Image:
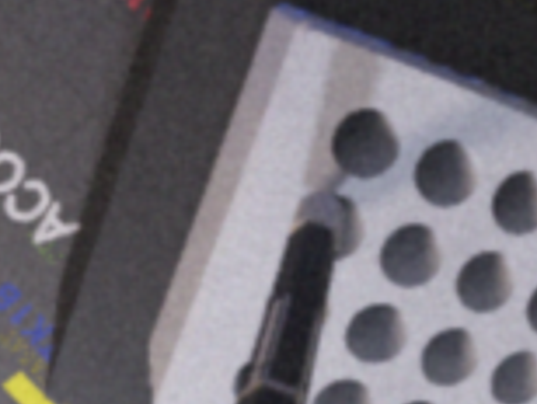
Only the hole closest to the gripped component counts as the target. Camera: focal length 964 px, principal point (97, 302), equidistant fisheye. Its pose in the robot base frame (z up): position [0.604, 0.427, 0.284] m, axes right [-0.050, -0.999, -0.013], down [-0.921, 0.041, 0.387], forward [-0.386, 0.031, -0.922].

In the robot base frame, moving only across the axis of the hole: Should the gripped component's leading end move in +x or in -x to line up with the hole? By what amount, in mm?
-x, 4 mm
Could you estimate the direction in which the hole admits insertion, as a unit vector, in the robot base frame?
[0.00, 0.00, -1.00]
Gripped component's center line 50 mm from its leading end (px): (280, 369)
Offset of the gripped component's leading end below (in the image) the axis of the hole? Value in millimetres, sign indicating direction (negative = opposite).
-4
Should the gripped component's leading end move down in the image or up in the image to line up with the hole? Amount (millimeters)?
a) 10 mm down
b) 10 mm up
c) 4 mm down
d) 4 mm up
c
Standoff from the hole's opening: 4 mm
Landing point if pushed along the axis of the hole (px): (315, 206)
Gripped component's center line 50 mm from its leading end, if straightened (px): (401, 336)
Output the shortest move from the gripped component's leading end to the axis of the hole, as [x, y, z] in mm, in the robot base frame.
[-4.2, -3.0, 0.0]
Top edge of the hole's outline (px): (335, 193)
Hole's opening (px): (332, 228)
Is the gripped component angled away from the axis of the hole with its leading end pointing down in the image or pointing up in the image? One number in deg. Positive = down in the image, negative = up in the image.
-7
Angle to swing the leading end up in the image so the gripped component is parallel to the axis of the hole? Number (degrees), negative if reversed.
-7
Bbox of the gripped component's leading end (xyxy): [301, 195, 338, 229]
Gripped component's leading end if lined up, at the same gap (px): (336, 235)
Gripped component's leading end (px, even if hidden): (320, 212)
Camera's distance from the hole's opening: 17.0 cm
